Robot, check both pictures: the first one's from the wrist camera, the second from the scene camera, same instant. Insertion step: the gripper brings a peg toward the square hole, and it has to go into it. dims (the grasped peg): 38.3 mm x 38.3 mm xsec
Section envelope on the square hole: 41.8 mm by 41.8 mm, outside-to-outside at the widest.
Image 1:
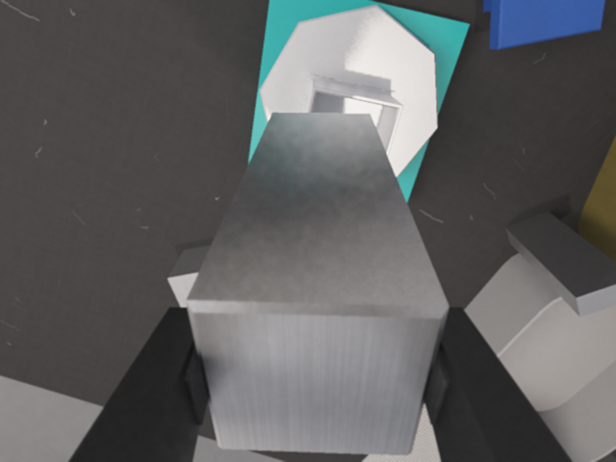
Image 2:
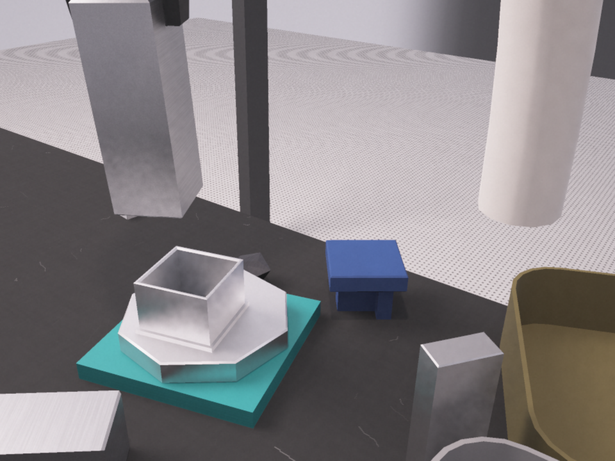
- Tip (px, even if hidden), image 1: (320, 158)
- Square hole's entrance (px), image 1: (347, 141)
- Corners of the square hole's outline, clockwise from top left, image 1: (316, 92), (397, 109), (374, 185), (300, 171)
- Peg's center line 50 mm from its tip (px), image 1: (319, 216)
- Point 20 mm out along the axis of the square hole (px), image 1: (351, 152)
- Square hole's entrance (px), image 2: (190, 270)
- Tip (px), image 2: (160, 201)
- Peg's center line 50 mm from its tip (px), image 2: (146, 116)
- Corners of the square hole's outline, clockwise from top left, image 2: (139, 281), (177, 248), (237, 260), (204, 296)
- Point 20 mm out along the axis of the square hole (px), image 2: (187, 240)
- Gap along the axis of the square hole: 41.8 mm
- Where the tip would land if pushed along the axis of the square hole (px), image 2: (167, 264)
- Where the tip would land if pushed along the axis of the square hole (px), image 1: (318, 134)

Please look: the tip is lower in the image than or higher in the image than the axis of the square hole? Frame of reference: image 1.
Higher

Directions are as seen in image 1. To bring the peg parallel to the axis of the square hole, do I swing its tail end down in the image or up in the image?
Up

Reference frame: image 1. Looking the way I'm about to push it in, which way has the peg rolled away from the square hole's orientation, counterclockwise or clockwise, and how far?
Counterclockwise, 11°.

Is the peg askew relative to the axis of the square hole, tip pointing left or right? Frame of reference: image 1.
Right

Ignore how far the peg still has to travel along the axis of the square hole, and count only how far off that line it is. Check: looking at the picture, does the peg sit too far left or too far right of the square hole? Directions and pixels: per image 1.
Too far left

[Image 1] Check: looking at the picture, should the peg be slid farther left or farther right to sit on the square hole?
Farther right

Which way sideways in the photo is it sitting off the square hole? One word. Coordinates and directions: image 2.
left

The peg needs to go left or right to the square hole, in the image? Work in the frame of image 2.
Right

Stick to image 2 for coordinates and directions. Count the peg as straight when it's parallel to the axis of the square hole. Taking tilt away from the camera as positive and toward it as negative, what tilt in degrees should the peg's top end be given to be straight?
+2°

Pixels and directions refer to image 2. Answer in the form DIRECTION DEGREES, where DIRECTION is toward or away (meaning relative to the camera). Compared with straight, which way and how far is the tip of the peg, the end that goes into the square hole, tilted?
away 2
